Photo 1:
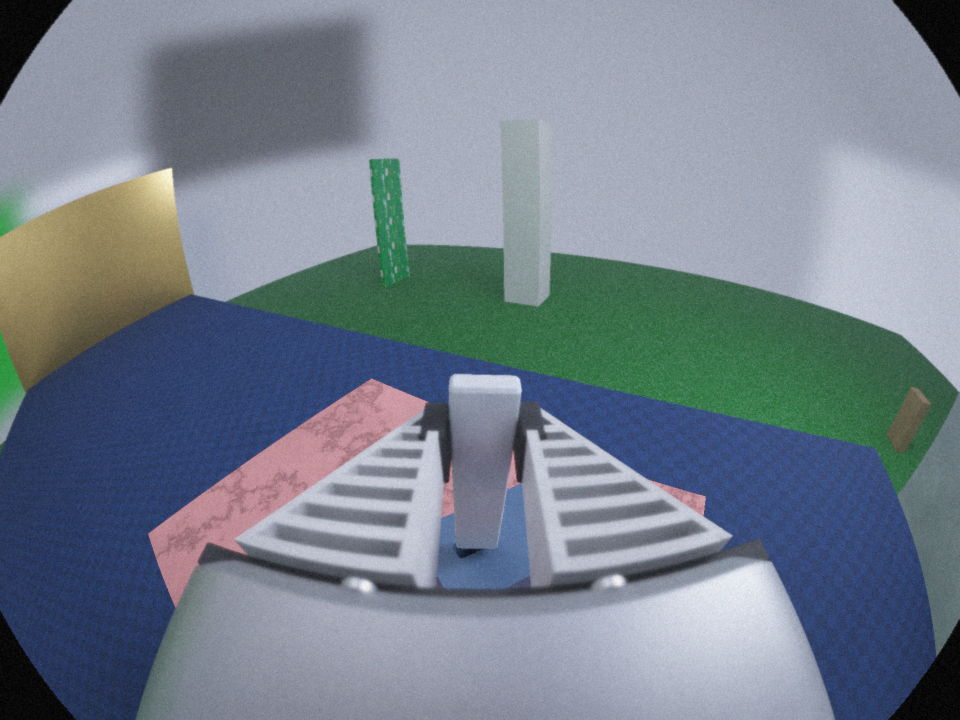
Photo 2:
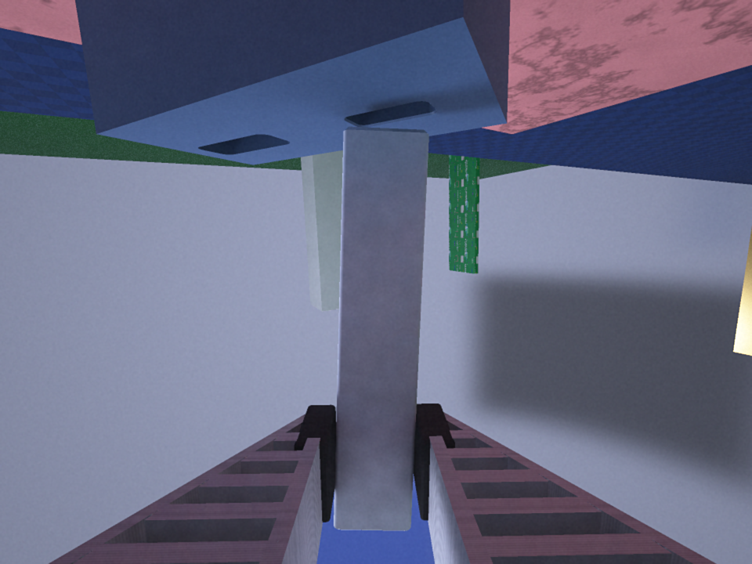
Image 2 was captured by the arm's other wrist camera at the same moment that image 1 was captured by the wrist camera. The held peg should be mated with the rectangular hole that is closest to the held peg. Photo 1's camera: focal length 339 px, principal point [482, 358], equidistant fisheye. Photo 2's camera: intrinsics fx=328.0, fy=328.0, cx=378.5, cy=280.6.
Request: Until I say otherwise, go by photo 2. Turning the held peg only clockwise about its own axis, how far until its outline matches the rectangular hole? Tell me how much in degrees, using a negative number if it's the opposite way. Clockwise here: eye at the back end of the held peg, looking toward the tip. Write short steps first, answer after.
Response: Across its tip, its midline runs from [348, 131] to [423, 134]
Matched to the rectangular hole, that would run from [354, 137] to [421, 127]
So it's rolled about 28° clockwise
=> -28
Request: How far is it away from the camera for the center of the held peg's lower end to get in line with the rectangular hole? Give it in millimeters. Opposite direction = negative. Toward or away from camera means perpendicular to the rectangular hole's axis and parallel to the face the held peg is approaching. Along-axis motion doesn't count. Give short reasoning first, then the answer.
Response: Photo 2: tip at [386, 132], rectangular hole at [389, 115]
Photo 1: tip at [476, 542], rectangular hole at [475, 543]
Let g be the gap along the axis, d the offset away from photo 2's camera, and s the offset to the right in photo 2
s ≈ -0.8 mm
In photo 2 it looks 3.2 mm out along the axis: 0.95 g + 0.3 d = 3.2
In photo 1 it looks 0.4 mm out along the axis: 0.5 g + 0.87 d + 0.04 s = 0.4
Solving: g = 3.9 mm, d = -1.8 mm
=> +1.8
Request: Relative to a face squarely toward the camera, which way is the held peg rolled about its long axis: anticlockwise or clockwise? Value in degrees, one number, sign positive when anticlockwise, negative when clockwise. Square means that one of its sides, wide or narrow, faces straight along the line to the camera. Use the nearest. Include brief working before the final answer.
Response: Across its tip, its midline runs from [348, 131] to [423, 134]
Square to the camera, that would run from [349, 131] to [423, 134]
So it's rolled about 1° clockwise
=> -1
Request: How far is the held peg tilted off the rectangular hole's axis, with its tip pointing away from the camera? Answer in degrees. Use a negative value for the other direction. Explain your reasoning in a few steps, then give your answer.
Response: Tip at [386, 132]
50 mm back along its center line: [377, 362]
If it were straight, that would be at [392, 356]
The difference has a component of 6.7 px nearer to the camera
At about 1.72 px/mm, that's 6.7 / 1.72 = 3.9 mm
Its back end leans asin(3.9 / 50) = 4° that way, so its tip points further from the camera
=> +4
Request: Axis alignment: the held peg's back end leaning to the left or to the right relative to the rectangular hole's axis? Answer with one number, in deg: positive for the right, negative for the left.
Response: -4
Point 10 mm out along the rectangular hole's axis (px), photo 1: [473, 532]
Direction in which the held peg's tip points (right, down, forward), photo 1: [-0.04, 0.84, 0.55]
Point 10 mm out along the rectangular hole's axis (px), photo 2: [390, 164]
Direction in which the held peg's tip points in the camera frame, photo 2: [0.04, -1.00, -0.08]
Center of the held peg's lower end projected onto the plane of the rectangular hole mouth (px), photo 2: [385, 113]
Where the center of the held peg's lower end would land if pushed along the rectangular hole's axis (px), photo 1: [477, 546]
